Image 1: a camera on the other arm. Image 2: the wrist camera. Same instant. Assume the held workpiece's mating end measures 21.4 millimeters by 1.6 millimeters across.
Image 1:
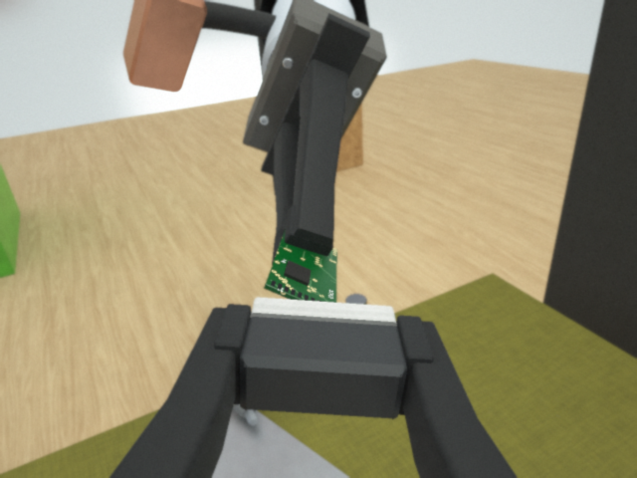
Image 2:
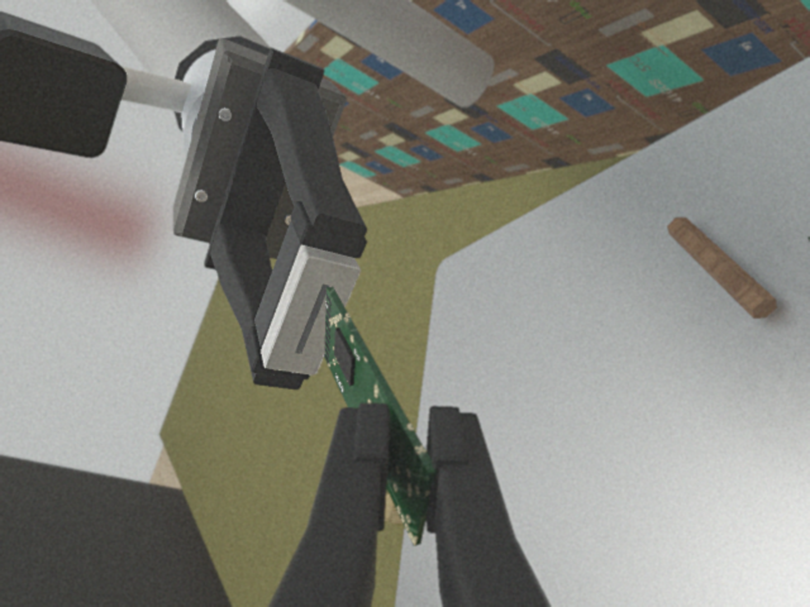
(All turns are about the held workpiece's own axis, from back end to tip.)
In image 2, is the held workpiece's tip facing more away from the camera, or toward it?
away
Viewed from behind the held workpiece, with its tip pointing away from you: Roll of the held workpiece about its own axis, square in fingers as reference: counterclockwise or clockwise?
clockwise
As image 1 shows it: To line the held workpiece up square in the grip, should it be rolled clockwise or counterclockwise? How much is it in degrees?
clockwise, 3.2°
